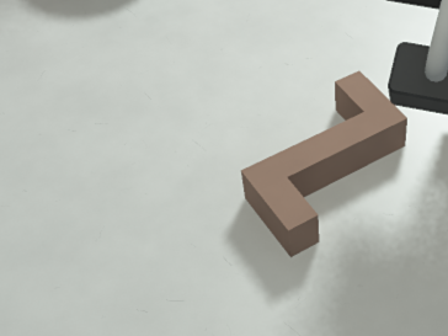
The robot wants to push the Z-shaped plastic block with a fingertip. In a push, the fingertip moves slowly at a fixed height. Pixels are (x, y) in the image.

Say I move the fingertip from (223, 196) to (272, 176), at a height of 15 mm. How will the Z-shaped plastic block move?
It slides along with almost no turn.

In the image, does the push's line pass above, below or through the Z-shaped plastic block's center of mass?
Through it

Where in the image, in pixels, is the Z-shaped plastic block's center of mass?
(327, 157)

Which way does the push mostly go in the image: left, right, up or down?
right
